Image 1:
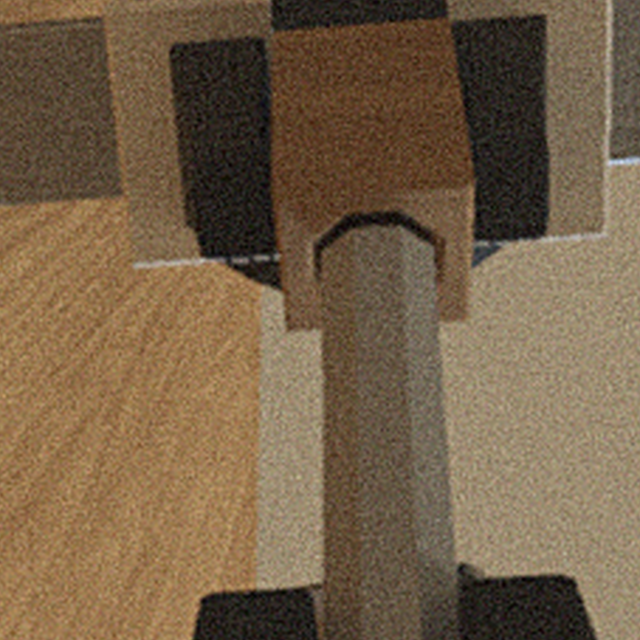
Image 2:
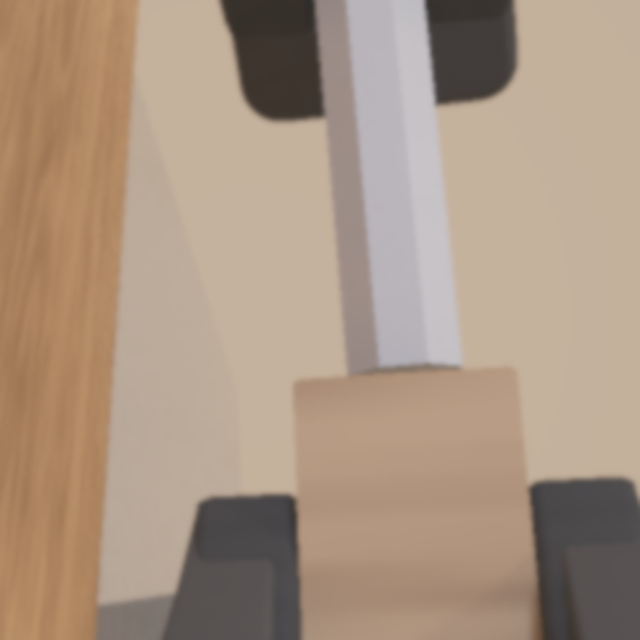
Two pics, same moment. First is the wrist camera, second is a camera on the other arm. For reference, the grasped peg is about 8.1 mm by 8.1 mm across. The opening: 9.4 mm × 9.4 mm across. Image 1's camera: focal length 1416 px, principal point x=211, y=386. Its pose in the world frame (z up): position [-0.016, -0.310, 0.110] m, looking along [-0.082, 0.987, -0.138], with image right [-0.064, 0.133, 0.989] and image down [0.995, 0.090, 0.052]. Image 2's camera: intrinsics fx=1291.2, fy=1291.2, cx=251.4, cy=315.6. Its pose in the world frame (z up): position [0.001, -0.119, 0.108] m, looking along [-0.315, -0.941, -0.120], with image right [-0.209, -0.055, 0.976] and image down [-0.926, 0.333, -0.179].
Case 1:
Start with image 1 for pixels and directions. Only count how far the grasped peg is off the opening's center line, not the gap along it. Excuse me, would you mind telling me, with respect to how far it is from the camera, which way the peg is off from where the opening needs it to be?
Too near the camera

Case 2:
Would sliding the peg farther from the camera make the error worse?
No
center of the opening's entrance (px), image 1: x=375, y=263
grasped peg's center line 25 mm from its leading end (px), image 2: x=374, y=55
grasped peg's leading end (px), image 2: x=405, y=375
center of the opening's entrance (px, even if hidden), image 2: x=405, y=397

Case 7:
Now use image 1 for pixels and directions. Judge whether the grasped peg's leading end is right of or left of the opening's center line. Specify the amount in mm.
right, 0.1 mm
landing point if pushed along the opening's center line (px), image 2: x=406, y=402
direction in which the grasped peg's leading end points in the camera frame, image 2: [0.07, 0.97, -0.23]
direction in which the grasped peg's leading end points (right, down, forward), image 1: [0.04, -0.79, 0.61]
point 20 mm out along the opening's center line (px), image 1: x=391, y=469
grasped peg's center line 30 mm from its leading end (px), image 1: x=390, y=627
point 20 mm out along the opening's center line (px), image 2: x=388, y=138
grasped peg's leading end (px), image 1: x=377, y=265

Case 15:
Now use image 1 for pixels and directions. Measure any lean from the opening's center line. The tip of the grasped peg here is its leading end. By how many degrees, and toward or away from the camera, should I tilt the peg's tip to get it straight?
4 degrees, away from the camera.

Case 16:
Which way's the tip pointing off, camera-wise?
Toward the camera.
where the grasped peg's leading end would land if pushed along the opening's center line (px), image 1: x=376, y=247
